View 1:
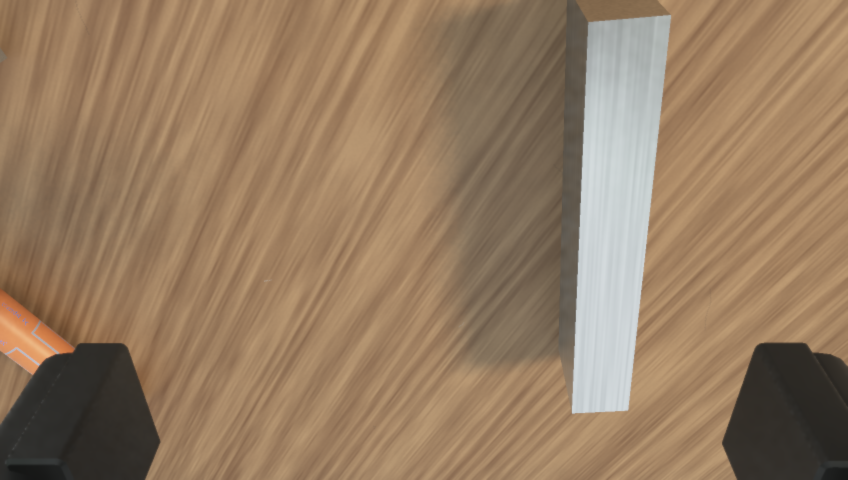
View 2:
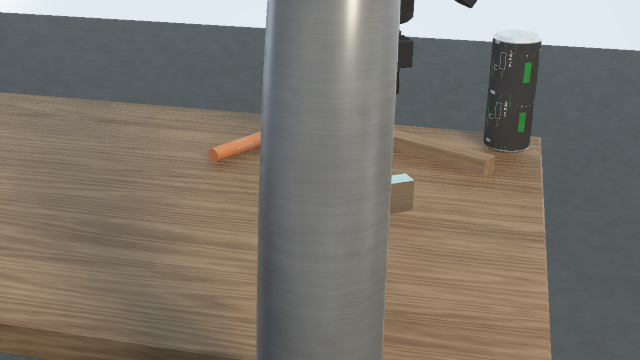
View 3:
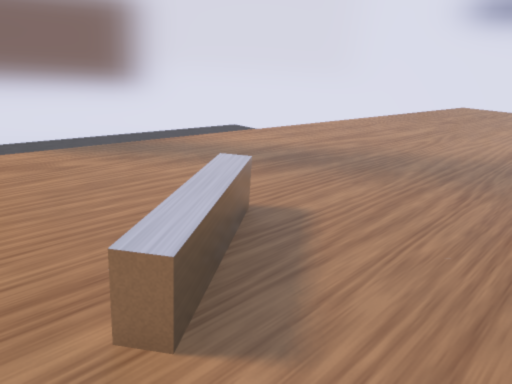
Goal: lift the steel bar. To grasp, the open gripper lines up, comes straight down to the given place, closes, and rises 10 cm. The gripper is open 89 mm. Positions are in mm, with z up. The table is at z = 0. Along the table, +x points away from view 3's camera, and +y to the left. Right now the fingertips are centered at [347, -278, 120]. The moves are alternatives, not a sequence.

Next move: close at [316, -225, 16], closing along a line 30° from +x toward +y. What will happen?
A finger catches its edge, and pushes it aside.

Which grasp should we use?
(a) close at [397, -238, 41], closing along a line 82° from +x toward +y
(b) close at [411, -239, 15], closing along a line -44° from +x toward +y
(b)

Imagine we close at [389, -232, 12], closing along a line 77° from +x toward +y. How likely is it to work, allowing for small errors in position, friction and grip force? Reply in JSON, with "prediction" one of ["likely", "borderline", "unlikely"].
{"prediction": "likely"}
